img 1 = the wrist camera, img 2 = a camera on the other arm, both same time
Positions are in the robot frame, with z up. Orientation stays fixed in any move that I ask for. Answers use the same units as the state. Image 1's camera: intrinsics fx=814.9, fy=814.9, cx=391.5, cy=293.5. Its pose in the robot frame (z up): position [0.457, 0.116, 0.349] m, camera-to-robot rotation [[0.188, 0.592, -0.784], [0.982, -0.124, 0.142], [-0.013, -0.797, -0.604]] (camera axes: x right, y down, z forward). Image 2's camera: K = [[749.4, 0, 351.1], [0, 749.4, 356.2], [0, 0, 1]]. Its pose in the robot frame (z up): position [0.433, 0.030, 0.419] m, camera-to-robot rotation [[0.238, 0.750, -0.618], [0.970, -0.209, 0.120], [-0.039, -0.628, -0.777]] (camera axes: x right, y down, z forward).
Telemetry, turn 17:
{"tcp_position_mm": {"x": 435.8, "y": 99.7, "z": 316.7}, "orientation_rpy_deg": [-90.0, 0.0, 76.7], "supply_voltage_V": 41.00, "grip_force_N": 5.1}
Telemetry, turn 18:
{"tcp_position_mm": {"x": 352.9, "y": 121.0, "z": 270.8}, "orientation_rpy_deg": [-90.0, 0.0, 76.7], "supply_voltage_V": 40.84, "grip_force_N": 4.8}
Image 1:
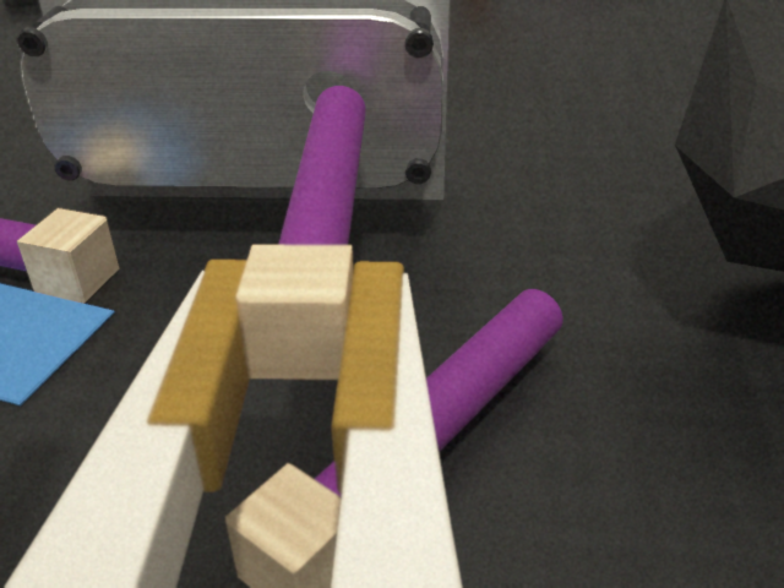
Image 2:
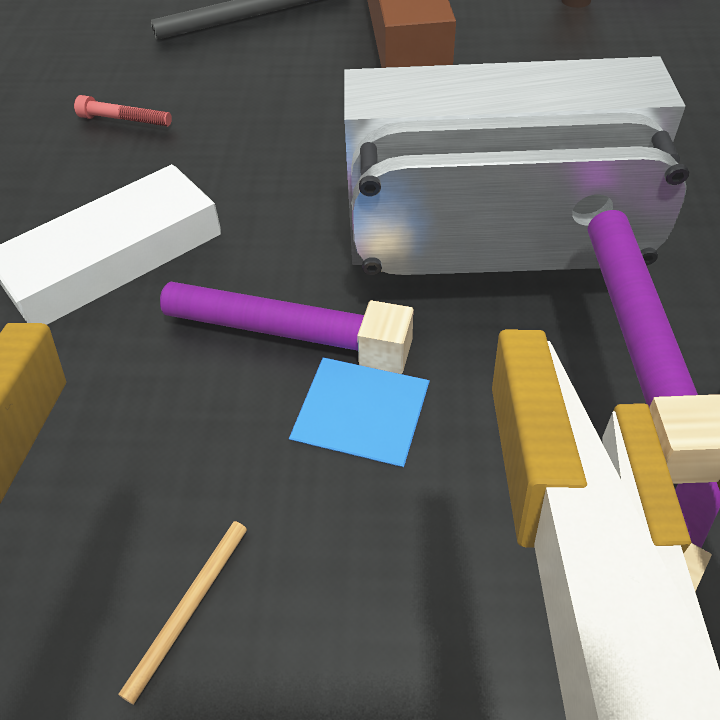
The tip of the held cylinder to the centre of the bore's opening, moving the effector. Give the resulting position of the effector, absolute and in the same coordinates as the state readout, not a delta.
{"x": 347.4, "y": 119.0, "z": 271.7}
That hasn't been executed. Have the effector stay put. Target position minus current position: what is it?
{"x": 0.0, "y": 0.0, "z": 0.0}
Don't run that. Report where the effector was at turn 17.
{"x": 435.8, "y": 99.7, "z": 316.7}
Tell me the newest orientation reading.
[-90.0, 0.0, 76.7]
